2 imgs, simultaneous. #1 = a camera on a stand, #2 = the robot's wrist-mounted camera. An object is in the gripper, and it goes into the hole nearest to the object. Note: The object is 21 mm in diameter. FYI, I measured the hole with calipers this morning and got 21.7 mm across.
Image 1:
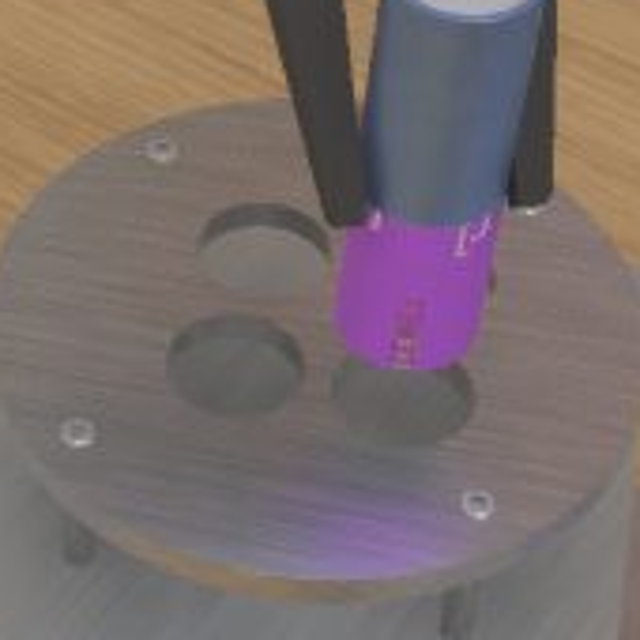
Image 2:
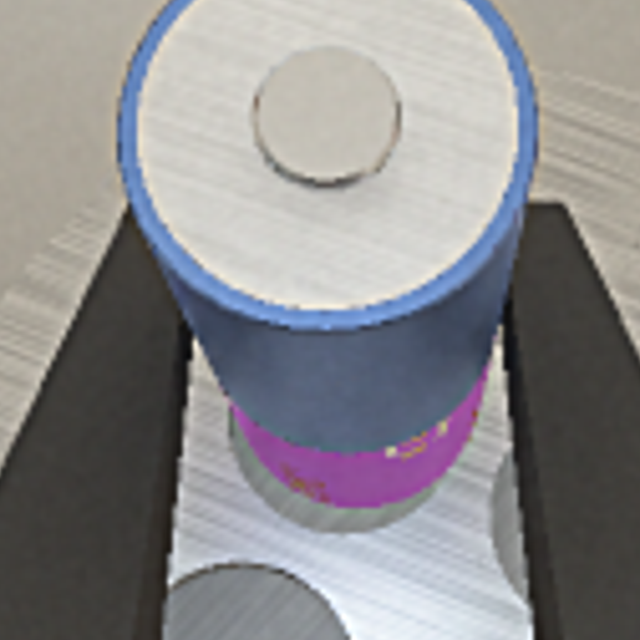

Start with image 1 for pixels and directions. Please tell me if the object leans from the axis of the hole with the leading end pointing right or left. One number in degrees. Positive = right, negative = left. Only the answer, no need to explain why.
-2

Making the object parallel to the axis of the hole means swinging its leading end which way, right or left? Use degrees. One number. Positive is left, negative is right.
-2

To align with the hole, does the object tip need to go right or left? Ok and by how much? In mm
1.1 mm right

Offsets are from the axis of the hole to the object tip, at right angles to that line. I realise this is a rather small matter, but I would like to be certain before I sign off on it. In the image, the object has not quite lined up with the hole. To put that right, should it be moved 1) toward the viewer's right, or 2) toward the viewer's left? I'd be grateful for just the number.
1

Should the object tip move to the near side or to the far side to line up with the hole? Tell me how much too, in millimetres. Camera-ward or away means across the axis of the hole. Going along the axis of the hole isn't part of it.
0.4 mm to the far side

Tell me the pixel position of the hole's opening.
(403, 393)

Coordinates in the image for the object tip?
(405, 320)

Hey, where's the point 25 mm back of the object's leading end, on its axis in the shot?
(425, 205)

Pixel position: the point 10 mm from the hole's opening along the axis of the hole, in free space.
(408, 350)

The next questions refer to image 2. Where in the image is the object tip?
(358, 381)

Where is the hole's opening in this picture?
(344, 413)

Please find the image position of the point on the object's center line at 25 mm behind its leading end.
(350, 317)

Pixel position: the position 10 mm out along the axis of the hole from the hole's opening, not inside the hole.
(344, 395)

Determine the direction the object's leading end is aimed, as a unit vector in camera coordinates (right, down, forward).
[0.02, 0.37, 0.93]

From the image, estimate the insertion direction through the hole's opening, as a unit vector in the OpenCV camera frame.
[-0.01, 0.37, 0.93]

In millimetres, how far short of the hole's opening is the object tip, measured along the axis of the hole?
17.0 mm

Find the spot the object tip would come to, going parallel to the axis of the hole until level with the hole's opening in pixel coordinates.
(357, 413)

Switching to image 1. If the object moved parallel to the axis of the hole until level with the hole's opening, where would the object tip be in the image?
(395, 393)

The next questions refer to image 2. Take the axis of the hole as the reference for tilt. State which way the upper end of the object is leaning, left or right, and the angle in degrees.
Left, 2 degrees

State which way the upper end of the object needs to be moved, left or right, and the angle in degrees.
Right, 2 degrees
